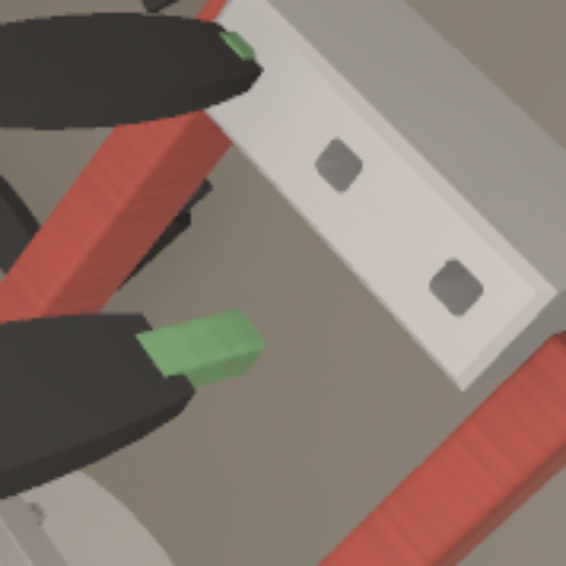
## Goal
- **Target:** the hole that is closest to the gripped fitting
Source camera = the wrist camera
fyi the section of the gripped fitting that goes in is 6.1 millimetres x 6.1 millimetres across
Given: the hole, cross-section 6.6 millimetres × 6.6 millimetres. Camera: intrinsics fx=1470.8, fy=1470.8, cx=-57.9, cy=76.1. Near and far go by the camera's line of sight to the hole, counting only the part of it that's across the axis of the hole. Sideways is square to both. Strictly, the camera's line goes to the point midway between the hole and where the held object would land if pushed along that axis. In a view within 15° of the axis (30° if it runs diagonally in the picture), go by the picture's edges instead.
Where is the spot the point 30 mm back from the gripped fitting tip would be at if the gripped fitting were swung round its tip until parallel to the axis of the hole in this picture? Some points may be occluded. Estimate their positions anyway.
(66, 394)
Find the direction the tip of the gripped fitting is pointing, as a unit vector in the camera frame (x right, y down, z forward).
[0.82, -0.10, 0.56]
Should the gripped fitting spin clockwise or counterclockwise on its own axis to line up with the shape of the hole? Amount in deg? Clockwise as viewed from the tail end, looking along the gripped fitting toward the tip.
0°
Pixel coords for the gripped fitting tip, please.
(242, 340)
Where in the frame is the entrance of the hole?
(455, 287)
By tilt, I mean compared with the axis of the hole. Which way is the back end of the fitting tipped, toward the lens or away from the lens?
Away from the lens
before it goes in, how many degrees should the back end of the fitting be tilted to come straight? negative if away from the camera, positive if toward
+8°
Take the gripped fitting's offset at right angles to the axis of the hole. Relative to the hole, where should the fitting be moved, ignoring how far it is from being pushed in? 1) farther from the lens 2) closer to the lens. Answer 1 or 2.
1
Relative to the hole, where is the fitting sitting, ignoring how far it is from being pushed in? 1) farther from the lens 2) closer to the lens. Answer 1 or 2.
2
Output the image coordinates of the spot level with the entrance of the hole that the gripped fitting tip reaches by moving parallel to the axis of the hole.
(458, 274)
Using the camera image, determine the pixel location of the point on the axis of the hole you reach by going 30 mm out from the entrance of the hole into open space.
(335, 326)
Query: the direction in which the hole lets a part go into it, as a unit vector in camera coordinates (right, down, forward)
[0.74, -0.07, 0.67]
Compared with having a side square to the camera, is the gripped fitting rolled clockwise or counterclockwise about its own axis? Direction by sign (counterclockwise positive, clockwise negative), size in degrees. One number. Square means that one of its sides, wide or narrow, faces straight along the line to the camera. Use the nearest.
28
